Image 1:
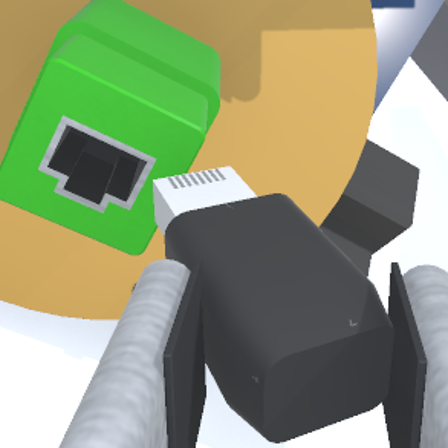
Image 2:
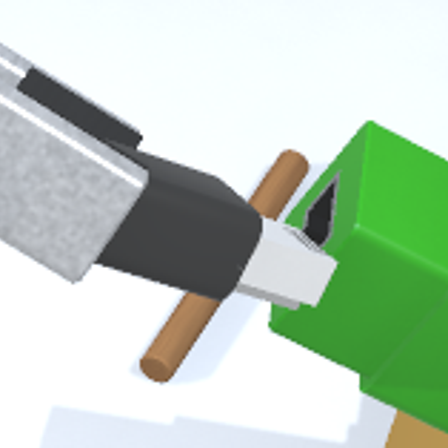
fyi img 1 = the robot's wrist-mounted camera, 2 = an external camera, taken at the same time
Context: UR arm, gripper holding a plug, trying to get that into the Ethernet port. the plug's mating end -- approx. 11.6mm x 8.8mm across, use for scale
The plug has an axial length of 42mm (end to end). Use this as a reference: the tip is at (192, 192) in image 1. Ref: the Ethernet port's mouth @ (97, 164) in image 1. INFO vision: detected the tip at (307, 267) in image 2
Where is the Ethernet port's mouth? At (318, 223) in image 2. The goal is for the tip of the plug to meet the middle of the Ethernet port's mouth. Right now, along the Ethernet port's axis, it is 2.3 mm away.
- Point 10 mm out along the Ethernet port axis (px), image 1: (84, 193)
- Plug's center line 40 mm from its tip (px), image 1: (324, 374)
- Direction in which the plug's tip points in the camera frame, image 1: [-0.43, -0.41, 0.81]
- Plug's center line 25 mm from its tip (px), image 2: (159, 219)
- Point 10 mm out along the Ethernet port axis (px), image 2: (255, 191)
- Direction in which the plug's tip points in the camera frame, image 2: [0.65, 0.29, 0.70]
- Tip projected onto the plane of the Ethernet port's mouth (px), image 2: (322, 274)
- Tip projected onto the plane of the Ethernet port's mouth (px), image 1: (193, 185)
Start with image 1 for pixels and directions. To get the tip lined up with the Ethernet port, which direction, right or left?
Left
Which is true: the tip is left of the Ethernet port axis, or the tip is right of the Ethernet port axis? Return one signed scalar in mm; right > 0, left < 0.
14.1
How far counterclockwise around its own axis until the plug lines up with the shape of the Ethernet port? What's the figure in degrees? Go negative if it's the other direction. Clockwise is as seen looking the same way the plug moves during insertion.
-29
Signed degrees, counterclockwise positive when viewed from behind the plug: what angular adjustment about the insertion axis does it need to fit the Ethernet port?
-29
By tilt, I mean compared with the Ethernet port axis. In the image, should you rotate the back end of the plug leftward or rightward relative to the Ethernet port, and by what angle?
Leftward, 21°
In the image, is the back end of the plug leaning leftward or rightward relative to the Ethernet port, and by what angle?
Rightward, 21°
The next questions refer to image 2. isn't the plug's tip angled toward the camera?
no
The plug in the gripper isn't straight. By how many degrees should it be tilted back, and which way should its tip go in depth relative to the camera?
20°, tip toward the camera
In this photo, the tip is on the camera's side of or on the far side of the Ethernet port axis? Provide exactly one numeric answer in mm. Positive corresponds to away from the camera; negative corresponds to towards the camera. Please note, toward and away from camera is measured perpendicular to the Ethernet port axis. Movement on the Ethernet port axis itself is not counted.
-12.8
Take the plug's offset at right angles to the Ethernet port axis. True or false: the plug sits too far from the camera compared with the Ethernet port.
False
